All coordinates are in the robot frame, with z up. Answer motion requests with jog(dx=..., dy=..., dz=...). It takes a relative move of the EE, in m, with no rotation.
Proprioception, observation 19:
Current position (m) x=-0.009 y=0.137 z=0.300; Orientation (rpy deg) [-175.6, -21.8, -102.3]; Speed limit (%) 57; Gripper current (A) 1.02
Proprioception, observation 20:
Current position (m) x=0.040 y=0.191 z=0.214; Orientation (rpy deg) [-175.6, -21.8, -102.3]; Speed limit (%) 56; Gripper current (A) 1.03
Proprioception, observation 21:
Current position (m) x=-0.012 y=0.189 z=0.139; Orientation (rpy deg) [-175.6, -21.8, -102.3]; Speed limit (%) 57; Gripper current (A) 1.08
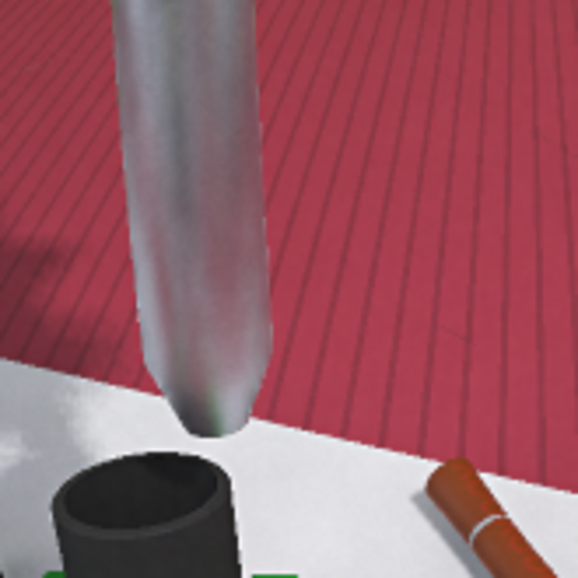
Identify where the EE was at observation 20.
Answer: x=0.040 y=0.191 z=0.214

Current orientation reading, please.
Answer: [-175.6, -21.8, -102.3]

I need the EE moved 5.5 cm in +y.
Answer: jog(dx=0.000, dy=0.055, dz=0.000)
